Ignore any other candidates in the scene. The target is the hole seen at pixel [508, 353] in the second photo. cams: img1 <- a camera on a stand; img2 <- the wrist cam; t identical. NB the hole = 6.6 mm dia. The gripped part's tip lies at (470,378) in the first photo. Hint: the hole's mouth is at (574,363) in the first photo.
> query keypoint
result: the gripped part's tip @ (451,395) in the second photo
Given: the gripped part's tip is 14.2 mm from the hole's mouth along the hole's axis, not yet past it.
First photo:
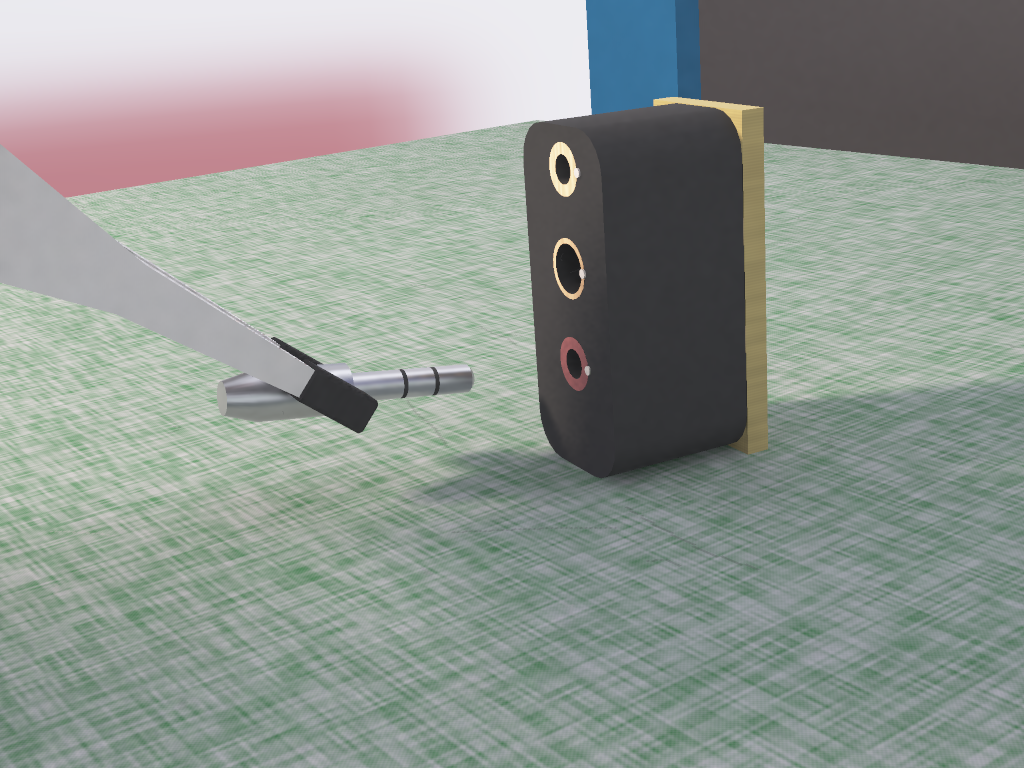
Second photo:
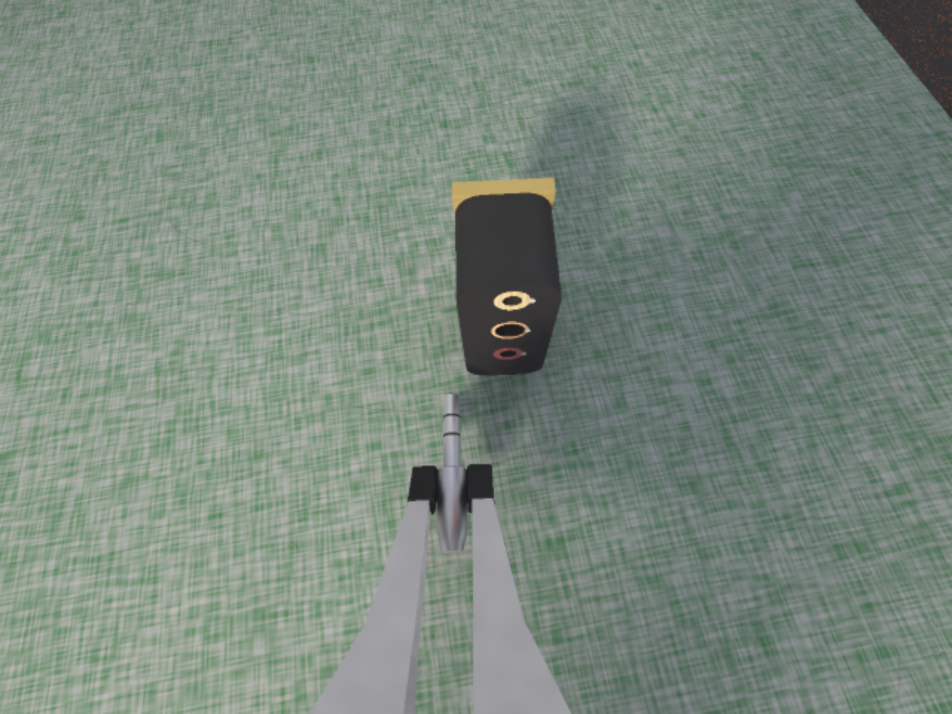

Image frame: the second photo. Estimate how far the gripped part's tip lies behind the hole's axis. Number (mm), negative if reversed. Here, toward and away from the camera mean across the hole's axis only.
+6.2
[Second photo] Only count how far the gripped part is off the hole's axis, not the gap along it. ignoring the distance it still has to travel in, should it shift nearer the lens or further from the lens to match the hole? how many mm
nearer the lens, 6.2 mm
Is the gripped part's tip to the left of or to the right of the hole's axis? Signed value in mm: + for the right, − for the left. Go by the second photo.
-22.7
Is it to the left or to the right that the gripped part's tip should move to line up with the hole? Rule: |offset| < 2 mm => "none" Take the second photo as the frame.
right
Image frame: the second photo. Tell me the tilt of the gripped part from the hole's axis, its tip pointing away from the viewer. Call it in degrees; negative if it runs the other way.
+7.5
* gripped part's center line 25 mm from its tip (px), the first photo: (366,386)
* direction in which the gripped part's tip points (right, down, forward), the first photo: [0.88, -0.08, 0.47]
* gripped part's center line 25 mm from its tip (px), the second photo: (452,457)
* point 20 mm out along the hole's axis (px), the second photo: (511,402)
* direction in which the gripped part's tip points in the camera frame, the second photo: [-0.03, -0.87, 0.50]
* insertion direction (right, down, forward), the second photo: [-0.03, -0.92, 0.38]
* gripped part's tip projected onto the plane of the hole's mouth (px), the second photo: (451,361)
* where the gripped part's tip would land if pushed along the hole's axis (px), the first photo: (525,365)
